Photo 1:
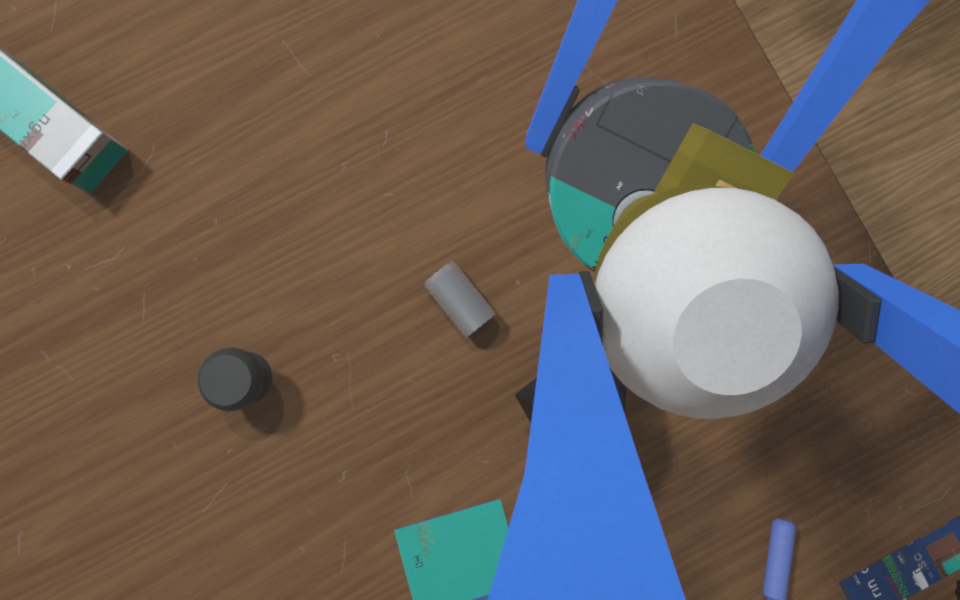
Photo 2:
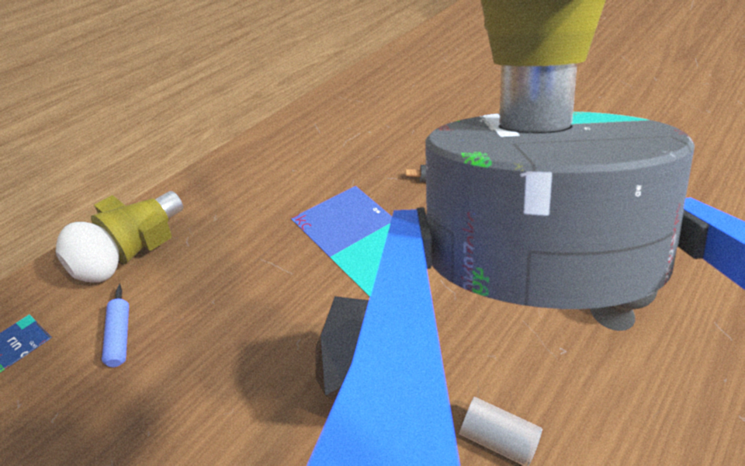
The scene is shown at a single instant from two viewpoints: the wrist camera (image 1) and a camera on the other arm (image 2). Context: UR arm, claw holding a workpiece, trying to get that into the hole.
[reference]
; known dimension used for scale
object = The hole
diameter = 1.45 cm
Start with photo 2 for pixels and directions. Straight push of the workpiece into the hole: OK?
Yes. It's lined up and straight, so slide it straight in.
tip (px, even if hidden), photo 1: [643, 219]
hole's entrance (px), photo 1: [643, 219]
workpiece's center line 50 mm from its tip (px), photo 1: [696, 286]
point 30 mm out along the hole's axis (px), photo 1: [670, 254]
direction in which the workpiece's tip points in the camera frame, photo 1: [0.04, -0.34, 0.94]
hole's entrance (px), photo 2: [534, 125]
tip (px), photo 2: [534, 125]
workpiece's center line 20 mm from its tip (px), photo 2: [541, 18]
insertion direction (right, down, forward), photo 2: [0.05, 0.92, 0.38]
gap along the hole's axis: 0 mm
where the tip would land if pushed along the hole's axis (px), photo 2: [534, 125]
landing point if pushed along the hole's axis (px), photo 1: [643, 219]
